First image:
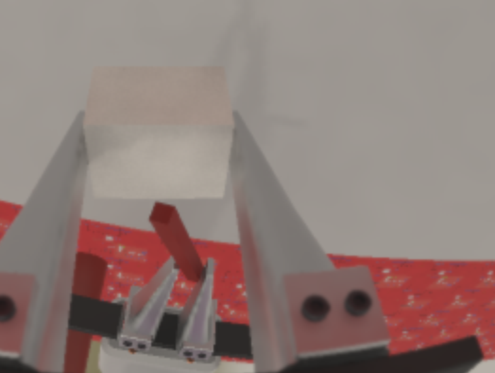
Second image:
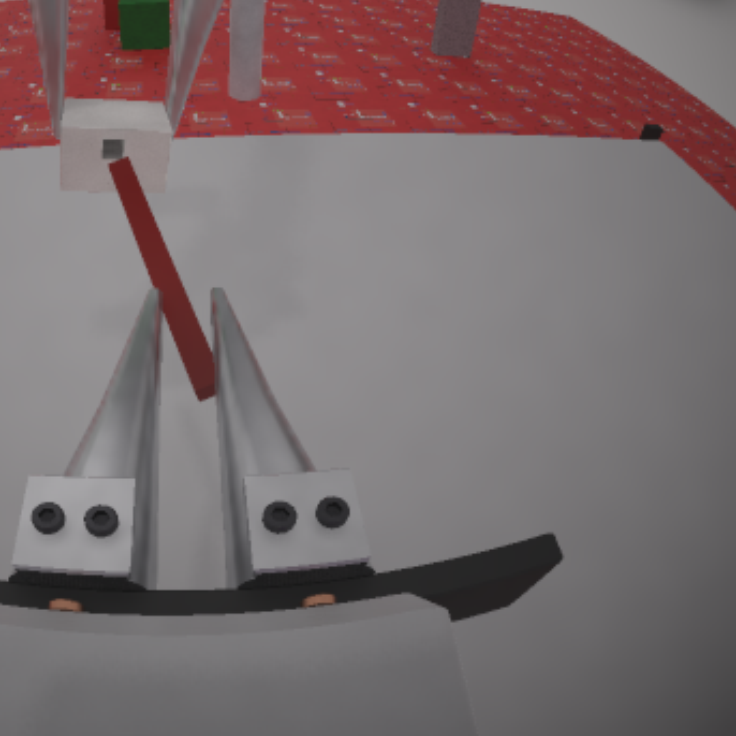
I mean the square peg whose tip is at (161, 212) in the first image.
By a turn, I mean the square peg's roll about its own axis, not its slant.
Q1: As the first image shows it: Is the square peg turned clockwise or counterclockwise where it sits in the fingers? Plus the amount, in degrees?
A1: 10.5° clockwise
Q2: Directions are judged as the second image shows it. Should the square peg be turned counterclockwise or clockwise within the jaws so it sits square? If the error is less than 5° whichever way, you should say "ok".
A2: Clockwise
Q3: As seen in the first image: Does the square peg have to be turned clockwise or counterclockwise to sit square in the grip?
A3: Counterclockwise
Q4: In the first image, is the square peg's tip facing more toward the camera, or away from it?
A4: Toward
